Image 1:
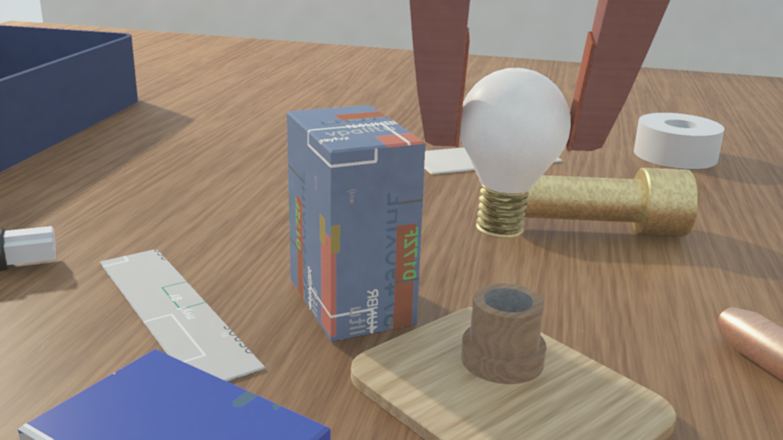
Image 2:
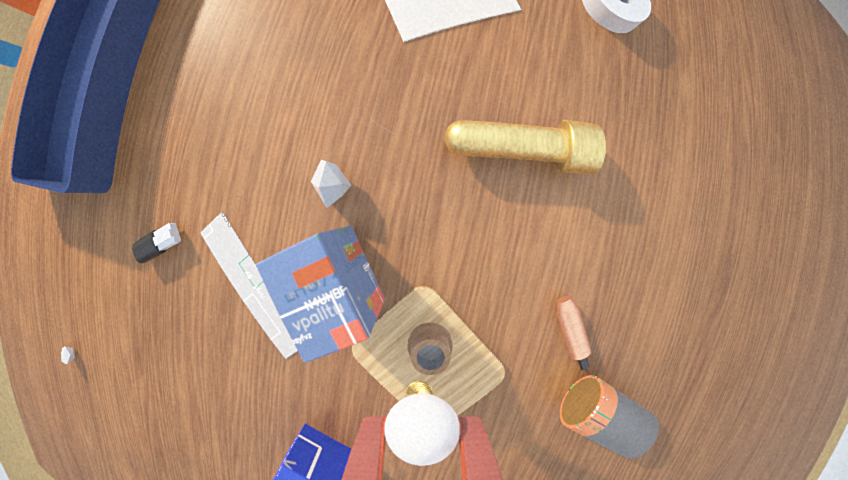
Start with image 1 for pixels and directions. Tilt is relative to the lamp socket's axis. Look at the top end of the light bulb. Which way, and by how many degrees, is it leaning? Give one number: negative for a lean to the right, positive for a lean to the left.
-3°
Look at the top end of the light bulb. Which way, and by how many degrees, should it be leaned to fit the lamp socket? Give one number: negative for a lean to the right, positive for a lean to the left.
+3°
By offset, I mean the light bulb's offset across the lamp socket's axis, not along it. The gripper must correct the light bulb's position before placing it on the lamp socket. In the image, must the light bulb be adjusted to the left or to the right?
To the right
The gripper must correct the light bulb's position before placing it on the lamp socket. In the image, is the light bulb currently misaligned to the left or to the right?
To the left
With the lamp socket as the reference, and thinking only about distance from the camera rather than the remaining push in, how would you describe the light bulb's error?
Closer to the camera than the target
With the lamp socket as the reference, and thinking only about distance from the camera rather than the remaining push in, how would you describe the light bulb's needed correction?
Further from the camera
